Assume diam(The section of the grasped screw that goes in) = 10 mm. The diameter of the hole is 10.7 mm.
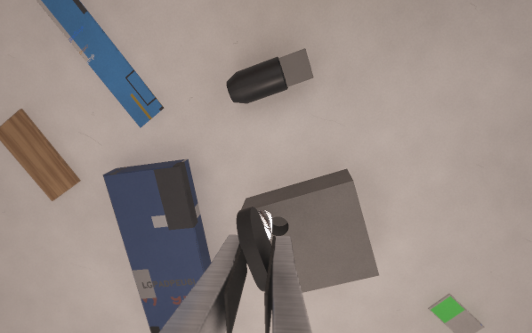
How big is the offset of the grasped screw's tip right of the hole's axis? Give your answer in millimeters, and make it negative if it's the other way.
-8.3
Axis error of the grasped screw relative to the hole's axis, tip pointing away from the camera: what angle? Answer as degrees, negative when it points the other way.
-1.9
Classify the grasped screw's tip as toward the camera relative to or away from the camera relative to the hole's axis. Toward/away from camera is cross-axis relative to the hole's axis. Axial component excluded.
toward
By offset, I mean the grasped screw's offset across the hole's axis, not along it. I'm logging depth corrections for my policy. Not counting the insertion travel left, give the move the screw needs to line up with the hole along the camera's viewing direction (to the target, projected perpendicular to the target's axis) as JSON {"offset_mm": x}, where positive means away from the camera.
{"offset_mm": 3.7}
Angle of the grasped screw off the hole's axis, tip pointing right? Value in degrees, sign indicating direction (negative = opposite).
-2.4
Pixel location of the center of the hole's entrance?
[278, 226]
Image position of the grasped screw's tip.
[262, 218]
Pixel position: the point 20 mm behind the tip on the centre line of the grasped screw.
[259, 238]
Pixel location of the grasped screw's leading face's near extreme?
[264, 210]
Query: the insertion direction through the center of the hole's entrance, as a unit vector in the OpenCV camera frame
[0.11, -0.32, 0.94]
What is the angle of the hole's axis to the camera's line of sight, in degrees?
25.2°
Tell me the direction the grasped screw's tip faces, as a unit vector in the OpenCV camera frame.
[0.07, -0.35, 0.93]
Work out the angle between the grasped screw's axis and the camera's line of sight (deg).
26.2°
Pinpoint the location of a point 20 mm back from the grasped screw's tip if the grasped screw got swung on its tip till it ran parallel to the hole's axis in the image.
[258, 237]
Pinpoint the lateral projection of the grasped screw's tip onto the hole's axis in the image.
[277, 228]
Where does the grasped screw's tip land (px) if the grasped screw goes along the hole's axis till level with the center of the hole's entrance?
[263, 216]
